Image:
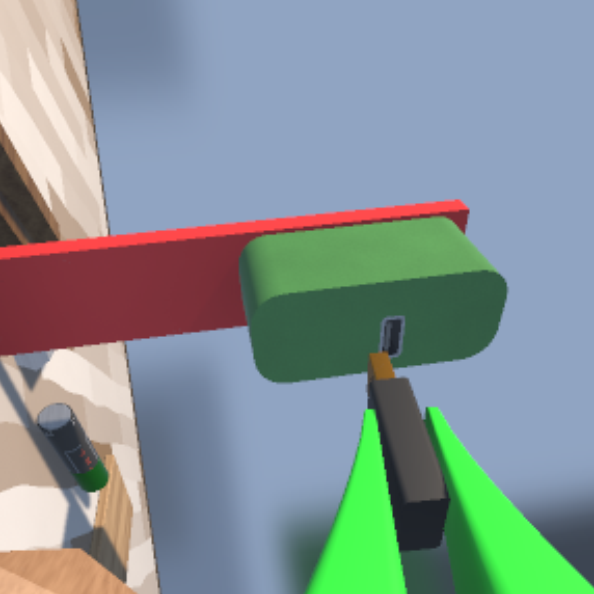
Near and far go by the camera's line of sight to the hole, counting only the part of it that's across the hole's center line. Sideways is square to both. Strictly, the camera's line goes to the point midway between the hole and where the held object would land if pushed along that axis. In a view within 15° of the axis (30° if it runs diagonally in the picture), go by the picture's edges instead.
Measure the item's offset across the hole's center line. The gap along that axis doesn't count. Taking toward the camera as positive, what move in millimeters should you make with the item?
-14.4 mm
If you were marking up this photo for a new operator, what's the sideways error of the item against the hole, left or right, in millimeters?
Left, 7.4 mm
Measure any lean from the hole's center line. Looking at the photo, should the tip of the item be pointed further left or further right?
It should be pointed further left.
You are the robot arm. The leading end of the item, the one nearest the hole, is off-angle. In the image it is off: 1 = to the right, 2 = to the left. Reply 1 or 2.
1
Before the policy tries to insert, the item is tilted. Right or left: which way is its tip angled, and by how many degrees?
Right, 5 degrees
